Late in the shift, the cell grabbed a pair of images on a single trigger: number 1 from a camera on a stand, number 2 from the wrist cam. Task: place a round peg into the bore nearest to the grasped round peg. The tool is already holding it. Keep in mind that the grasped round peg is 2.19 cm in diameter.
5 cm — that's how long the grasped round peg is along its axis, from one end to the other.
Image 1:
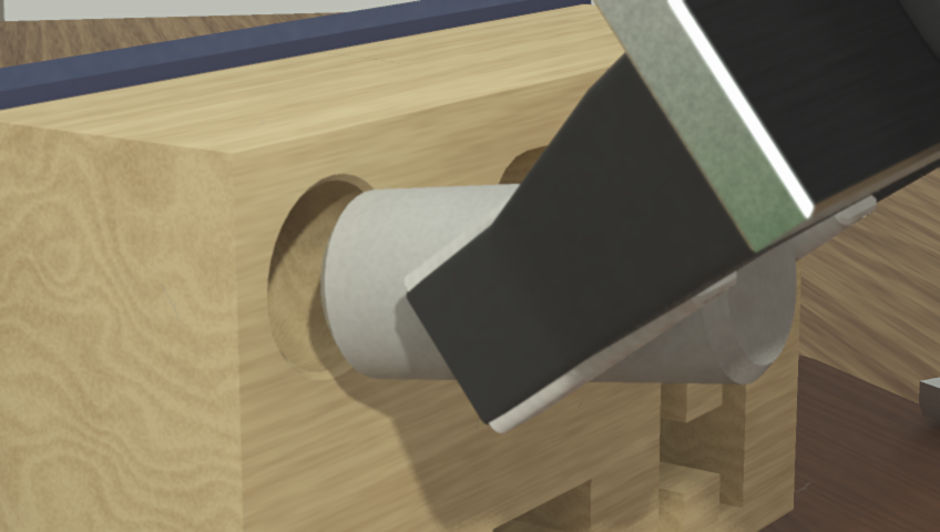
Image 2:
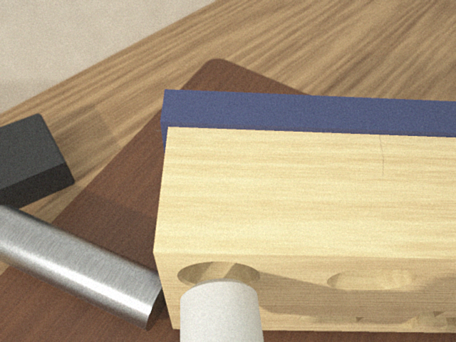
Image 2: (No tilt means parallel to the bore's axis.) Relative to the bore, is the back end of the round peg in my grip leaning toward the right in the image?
Yes
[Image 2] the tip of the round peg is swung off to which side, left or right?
left
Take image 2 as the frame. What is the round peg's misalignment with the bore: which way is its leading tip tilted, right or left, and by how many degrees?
Left, 4 degrees
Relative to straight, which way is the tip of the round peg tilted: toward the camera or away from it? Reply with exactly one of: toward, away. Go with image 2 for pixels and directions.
away
